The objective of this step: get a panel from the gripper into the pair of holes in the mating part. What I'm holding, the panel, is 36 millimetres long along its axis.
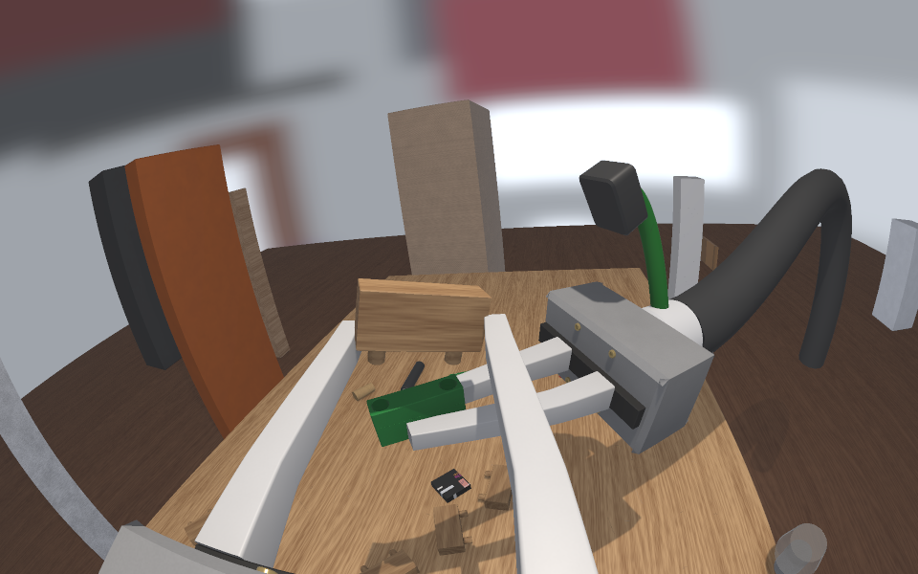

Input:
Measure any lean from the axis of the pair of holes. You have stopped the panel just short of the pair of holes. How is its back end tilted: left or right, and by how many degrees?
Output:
Right, 16°
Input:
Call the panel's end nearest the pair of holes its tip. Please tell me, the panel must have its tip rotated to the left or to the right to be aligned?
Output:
To the right.
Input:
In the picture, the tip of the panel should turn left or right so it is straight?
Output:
right
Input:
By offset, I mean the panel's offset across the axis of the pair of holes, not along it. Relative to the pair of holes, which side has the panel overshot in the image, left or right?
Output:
Right
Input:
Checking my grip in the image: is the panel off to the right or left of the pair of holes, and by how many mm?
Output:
Right, 3.7 mm
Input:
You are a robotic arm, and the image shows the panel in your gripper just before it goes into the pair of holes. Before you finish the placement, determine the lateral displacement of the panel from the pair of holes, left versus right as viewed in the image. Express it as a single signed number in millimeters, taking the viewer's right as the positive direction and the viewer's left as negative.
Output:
+3.7 mm
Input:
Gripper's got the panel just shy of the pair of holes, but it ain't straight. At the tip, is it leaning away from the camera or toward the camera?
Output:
Toward
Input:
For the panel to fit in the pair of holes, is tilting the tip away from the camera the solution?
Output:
Yes
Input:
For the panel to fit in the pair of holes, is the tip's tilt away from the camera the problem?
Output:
No
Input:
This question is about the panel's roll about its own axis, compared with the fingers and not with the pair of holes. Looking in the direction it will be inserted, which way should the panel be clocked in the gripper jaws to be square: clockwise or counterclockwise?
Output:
Clockwise
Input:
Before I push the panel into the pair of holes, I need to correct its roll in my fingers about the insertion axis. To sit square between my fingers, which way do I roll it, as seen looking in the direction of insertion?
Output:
Clockwise
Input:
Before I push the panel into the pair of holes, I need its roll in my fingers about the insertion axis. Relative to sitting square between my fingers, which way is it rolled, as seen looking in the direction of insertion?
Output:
Counterclockwise
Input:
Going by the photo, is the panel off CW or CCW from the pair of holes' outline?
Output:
It's off 4° CW.
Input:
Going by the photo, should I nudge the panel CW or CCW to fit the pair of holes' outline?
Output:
Nudge it 4° CCW.
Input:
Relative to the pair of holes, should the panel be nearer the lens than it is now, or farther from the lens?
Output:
Farther
